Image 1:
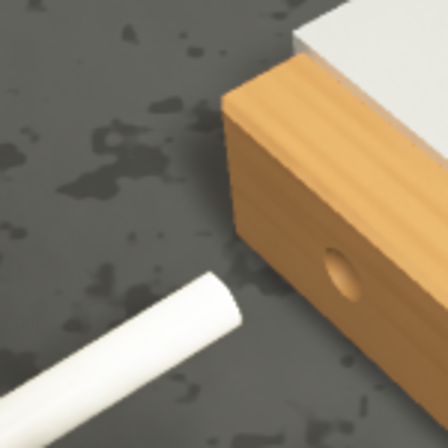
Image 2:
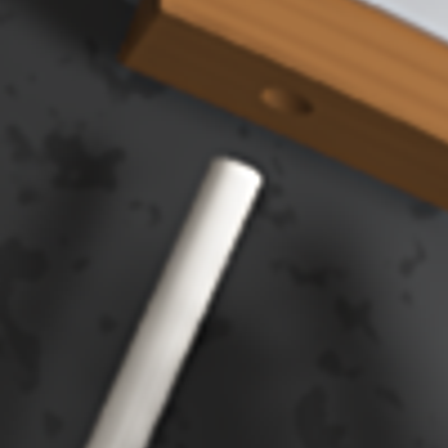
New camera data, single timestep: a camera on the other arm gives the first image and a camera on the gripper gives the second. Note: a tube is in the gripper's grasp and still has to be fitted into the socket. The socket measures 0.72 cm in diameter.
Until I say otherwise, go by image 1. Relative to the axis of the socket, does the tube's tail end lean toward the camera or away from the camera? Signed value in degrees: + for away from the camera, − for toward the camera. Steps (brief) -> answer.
If it were straight, the tube would be seen about 70° from end-on
It's seen about 76° from end-on
Its tail end leans 76 - 70 = 6° away from the camera, so its tip points toward the camera
Final answer: 6

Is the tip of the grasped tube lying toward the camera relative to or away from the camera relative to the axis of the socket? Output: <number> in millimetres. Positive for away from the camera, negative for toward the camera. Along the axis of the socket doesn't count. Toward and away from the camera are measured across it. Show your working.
Image 1: tip at (223, 299), socket at (343, 275)
Image 2: tip at (236, 171), socket at (287, 101)
Let g be the gap along the axis, d the offset away from image 1's camera, and s the offset downward in image 1
s ≈ -4.9 mm
In image 1 it looks 12.8 mm out along the axis: 0.92 g + 0.4 d + 0.01 s = 12.8
In image 2 it looks -3.5 mm across the axis (right is positive): -0.76 d + 0.65 s = -3.5
Solving: g = 13.8 mm, d = 0.4 mm
Final answer: 0.4
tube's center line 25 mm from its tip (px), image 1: (29, 418)
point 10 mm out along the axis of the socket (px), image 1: (274, 318)
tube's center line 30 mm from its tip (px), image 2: (146, 375)
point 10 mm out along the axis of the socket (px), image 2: (266, 164)
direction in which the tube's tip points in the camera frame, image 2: [0.39, -0.91, 0.11]
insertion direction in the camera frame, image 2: [0.31, -0.93, 0.18]
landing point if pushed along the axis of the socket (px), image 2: (266, 83)
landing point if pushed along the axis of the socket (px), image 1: (320, 239)
